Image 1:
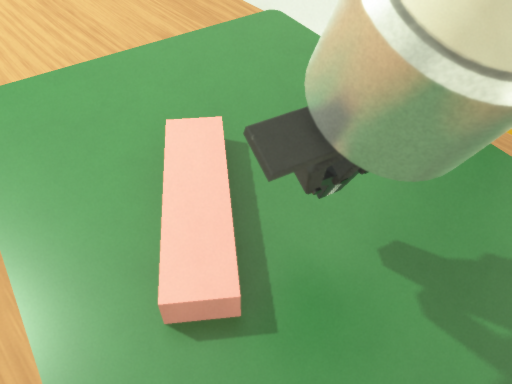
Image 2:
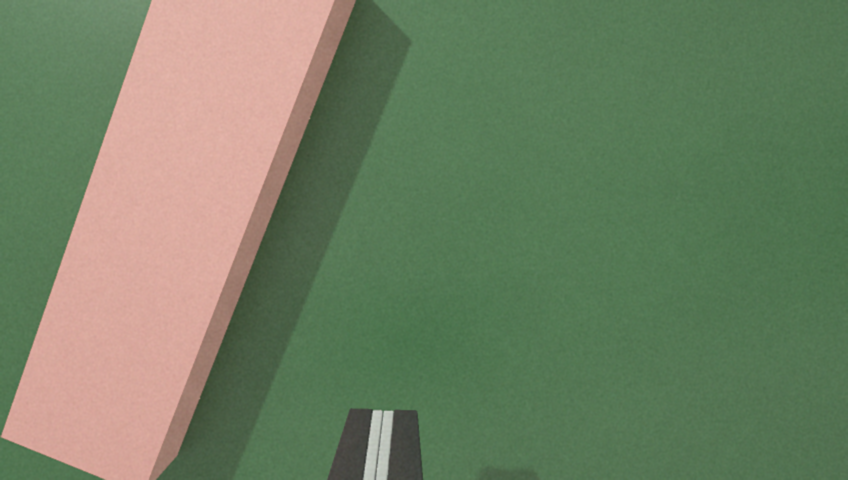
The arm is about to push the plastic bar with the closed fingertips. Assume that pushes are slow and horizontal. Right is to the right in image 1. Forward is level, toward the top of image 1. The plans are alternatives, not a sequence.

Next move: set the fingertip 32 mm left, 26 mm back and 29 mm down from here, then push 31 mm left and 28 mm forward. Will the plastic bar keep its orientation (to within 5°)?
No.

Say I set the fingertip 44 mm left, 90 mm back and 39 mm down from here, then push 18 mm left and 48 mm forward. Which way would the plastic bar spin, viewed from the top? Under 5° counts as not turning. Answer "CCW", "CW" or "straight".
straight

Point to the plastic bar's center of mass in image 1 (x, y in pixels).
(197, 203)
